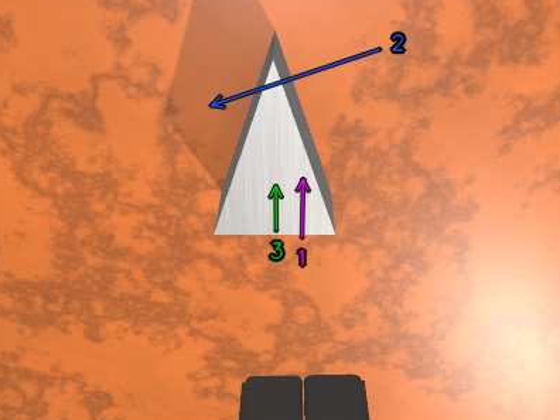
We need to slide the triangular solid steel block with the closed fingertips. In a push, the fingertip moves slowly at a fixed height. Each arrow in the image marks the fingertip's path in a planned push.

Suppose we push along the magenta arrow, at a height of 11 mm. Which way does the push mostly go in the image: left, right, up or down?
up

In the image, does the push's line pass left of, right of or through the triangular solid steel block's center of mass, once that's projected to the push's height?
Right of it

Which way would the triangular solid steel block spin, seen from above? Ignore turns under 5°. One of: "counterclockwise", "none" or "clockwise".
counterclockwise
